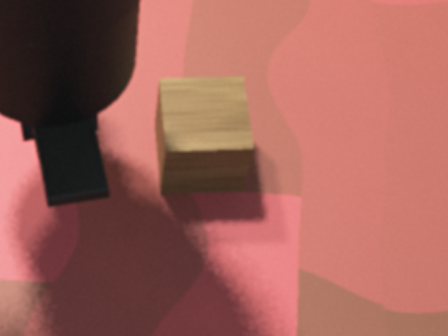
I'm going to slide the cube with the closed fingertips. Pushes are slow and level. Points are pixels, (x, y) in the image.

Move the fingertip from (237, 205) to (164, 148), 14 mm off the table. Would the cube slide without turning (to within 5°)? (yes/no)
no

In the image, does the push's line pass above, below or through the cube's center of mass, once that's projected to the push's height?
Below it

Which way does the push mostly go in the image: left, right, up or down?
left
